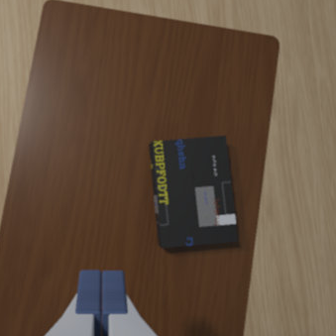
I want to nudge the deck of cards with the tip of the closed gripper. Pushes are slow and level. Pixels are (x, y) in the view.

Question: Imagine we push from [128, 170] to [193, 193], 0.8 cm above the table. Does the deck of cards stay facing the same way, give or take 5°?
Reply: Yes.
